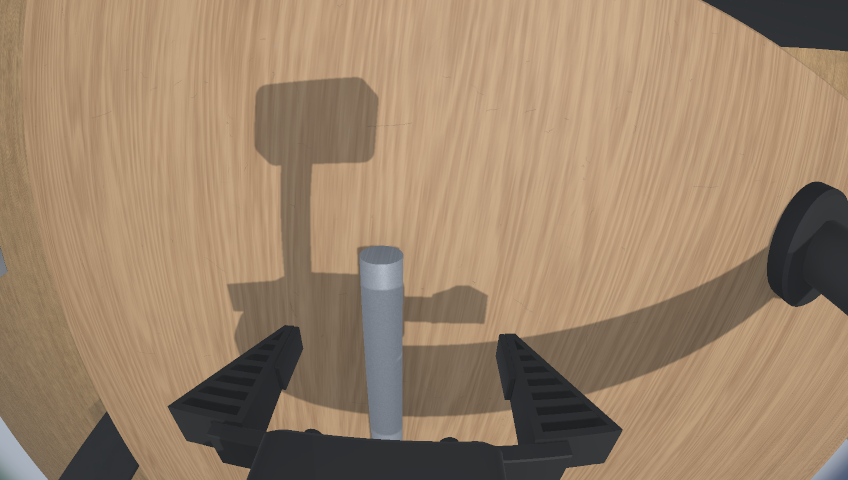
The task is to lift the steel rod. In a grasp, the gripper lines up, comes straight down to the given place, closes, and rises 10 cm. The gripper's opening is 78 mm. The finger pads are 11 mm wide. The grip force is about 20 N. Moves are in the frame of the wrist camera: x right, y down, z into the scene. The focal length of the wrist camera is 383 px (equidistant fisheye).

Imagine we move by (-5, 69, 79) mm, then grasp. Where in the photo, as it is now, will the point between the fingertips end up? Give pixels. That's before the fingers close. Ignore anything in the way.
(399, 413)

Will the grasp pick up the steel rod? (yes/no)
yes
